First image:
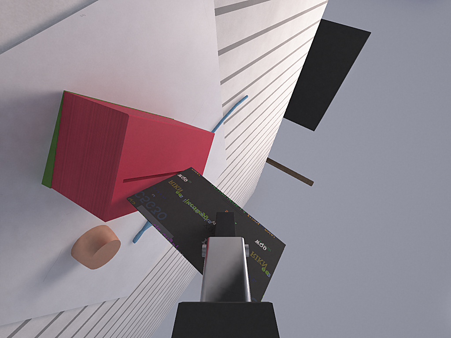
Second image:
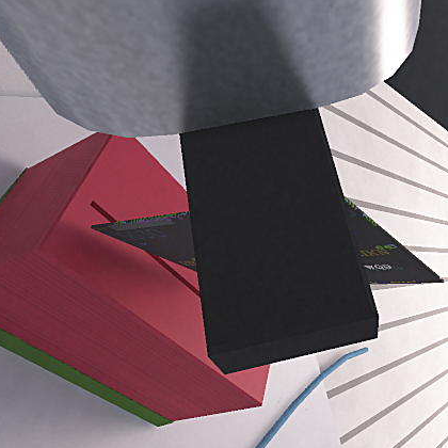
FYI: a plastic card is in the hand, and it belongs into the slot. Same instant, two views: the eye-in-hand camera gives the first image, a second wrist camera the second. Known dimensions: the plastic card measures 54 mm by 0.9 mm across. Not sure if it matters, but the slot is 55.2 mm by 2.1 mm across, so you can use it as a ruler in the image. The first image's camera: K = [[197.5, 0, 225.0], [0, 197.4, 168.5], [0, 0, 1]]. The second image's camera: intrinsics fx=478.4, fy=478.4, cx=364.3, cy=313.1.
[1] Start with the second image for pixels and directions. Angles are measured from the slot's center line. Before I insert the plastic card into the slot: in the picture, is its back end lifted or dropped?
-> Dropped

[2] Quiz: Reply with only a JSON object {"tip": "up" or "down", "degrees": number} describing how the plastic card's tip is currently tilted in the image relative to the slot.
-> {"tip": "up", "degrees": 9}

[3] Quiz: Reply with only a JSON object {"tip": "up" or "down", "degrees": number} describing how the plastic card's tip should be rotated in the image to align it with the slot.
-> {"tip": "down", "degrees": 9}

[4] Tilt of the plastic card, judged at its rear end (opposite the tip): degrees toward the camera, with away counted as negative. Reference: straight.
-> 13°

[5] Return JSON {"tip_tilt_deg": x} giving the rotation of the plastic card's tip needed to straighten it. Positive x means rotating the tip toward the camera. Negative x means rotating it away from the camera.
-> {"tip_tilt_deg": 13}

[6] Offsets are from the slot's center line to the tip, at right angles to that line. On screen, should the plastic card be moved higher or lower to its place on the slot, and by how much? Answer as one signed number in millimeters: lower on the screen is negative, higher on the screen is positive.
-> +0.7 mm

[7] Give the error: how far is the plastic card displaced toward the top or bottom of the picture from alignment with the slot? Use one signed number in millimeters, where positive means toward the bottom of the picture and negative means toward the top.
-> +0.7 mm

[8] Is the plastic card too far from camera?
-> No

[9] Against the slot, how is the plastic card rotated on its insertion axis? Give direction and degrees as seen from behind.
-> Anticlockwise 18°
